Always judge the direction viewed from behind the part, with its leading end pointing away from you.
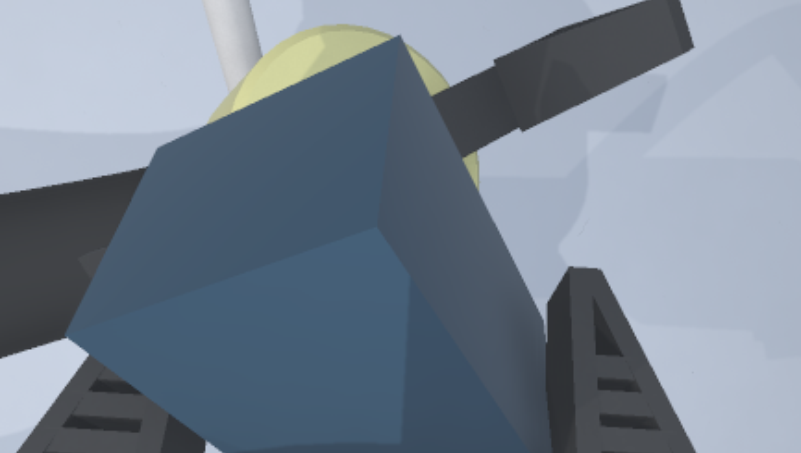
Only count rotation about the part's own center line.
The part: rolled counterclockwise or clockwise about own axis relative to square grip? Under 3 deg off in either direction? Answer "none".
Counterclockwise
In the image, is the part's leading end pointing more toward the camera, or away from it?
Away
